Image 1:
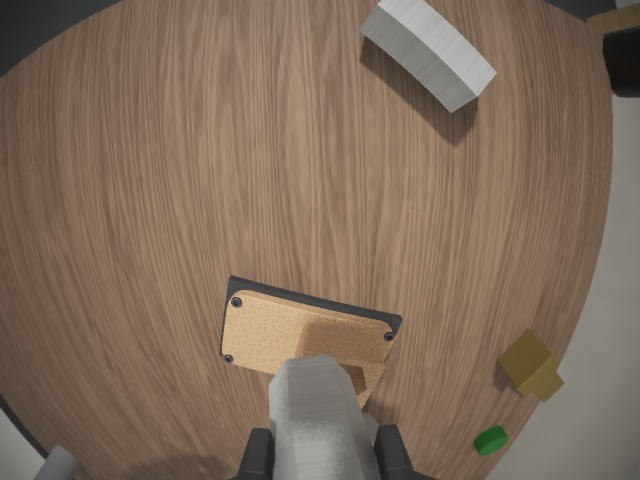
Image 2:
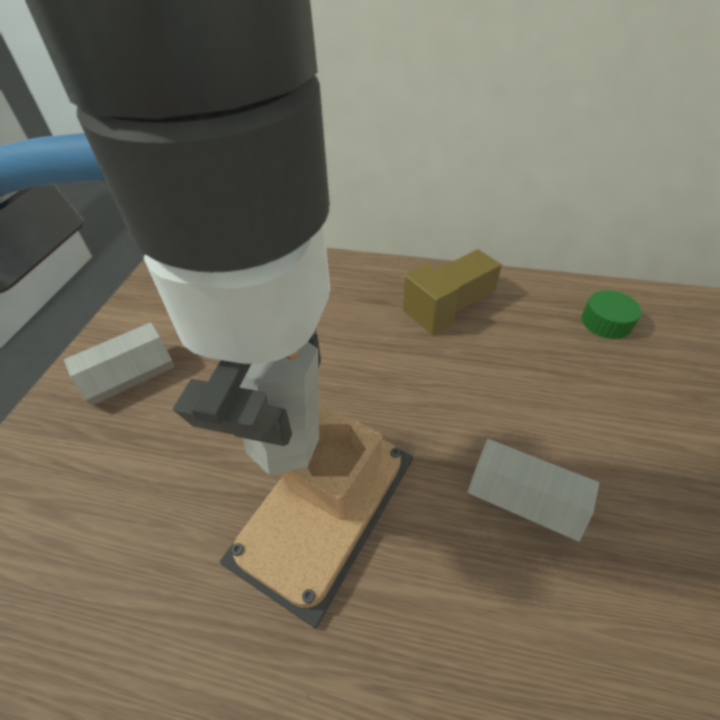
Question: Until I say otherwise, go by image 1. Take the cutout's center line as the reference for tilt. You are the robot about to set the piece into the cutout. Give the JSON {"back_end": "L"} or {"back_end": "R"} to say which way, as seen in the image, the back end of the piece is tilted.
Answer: {"back_end": "R"}
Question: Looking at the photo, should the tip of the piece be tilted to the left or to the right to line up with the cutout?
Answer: To the right.
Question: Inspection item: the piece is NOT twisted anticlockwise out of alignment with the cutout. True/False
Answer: False
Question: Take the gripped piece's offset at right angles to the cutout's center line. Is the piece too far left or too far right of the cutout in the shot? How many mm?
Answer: Left, 12.8 mm
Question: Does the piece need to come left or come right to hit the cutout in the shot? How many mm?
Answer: Right, 12.8 mm
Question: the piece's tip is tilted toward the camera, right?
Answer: yes
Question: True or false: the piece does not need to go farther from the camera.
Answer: False
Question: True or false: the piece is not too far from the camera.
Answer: True
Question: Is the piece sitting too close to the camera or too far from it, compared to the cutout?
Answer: Too close
